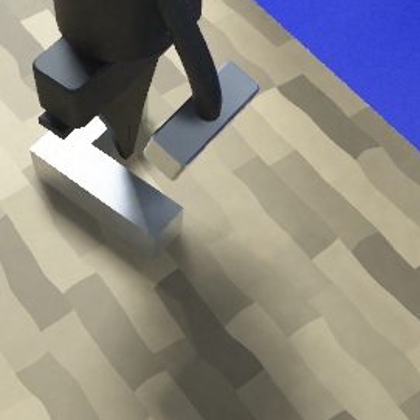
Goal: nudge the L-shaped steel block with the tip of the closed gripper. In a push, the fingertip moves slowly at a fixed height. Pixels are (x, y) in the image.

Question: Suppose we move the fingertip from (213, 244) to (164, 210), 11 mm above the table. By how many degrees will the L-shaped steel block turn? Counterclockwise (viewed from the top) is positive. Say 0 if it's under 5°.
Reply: 0

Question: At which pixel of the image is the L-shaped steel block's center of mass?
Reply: (105, 163)

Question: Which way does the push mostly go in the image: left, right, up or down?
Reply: left
